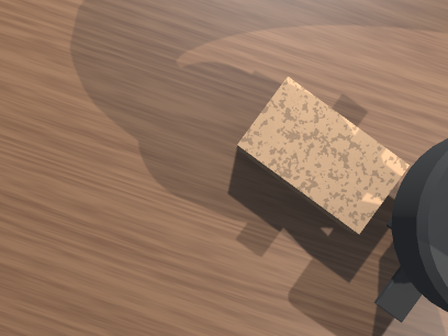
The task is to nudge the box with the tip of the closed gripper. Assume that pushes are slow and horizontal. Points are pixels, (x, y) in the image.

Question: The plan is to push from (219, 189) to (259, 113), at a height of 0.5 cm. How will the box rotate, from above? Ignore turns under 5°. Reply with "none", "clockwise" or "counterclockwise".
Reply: clockwise
